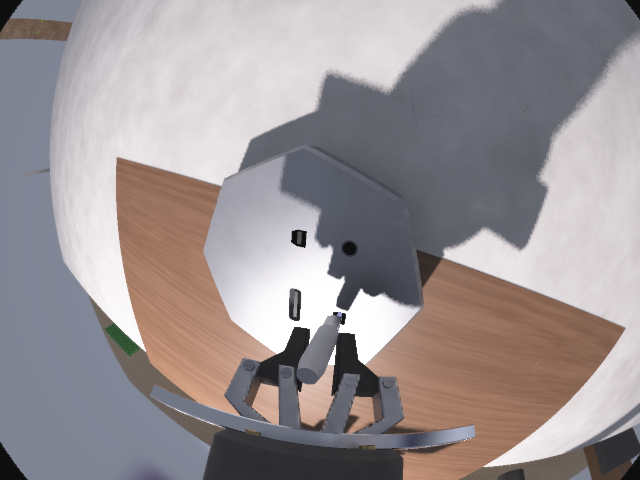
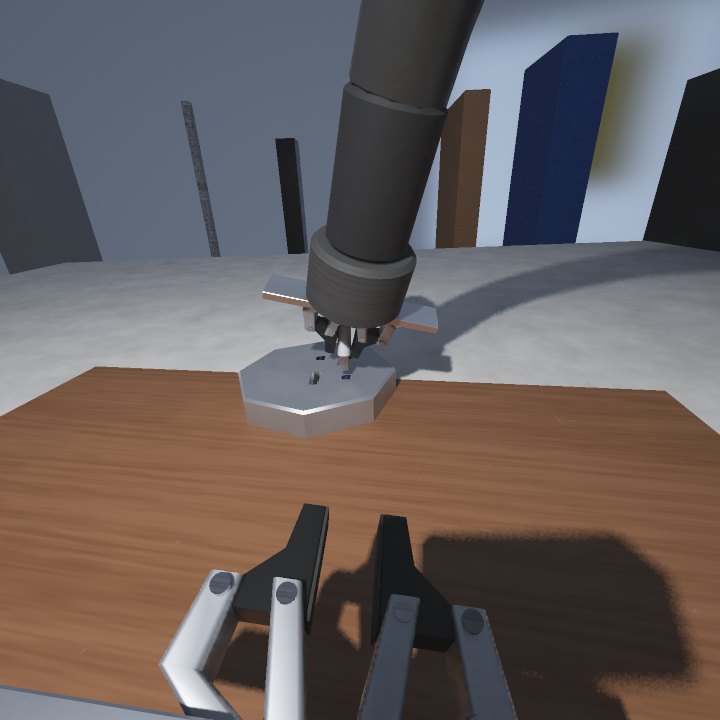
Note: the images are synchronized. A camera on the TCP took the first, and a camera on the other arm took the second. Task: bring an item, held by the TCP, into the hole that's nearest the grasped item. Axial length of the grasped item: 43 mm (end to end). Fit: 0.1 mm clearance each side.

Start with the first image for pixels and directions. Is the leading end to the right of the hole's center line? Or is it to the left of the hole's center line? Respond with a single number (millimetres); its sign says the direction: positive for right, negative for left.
-2
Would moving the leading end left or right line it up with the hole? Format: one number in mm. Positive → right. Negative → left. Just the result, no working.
2
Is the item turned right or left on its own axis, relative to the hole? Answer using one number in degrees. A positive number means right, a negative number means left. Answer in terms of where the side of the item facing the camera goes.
0
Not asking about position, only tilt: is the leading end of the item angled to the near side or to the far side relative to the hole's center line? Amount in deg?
Far side, 7°
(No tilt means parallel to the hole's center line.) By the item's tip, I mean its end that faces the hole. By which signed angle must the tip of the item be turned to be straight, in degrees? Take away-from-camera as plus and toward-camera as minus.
-7°
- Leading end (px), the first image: (333, 321)
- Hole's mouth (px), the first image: (338, 317)
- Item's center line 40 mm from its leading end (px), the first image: (309, 371)
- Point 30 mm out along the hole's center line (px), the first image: (320, 355)
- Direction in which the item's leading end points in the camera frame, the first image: [0.26, -0.16, 0.95]
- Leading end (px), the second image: (344, 369)
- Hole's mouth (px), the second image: (346, 377)
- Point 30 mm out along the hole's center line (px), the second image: (344, 343)
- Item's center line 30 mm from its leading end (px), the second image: (344, 333)
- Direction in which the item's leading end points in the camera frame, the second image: [0.00, 0.95, 0.30]
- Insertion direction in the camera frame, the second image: [0.04, 0.91, 0.42]
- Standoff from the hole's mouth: 7 mm
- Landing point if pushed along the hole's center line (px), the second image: (344, 376)
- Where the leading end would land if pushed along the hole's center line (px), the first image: (337, 314)
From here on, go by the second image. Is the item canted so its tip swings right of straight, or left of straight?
Left
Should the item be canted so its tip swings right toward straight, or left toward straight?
Right
